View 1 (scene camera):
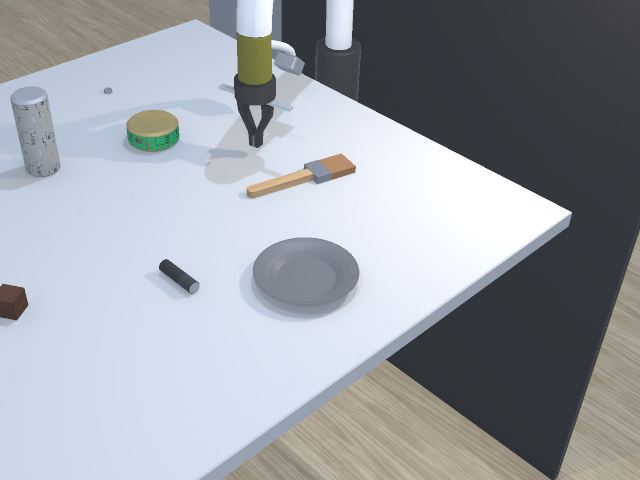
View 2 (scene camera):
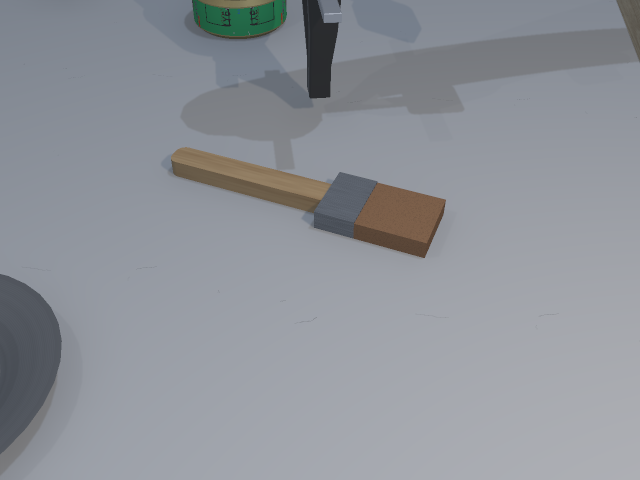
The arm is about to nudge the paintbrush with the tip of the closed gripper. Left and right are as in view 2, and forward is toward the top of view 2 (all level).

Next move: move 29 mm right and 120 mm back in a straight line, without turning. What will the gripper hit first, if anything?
Nothing
